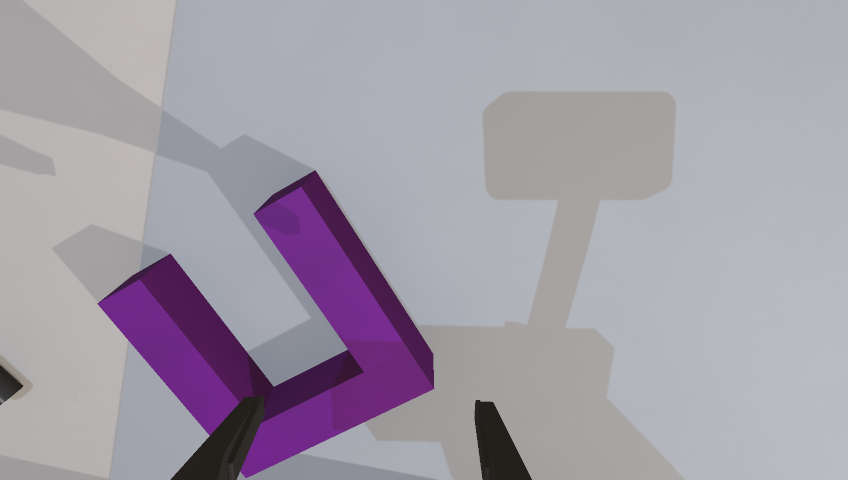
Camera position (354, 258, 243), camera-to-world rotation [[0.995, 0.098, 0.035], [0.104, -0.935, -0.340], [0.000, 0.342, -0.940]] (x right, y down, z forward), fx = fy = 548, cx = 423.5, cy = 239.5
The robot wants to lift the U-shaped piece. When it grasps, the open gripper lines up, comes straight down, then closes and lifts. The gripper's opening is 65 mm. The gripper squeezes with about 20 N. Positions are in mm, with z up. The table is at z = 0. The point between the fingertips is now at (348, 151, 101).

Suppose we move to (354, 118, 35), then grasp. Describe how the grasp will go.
The fingers miss it, and close on air.
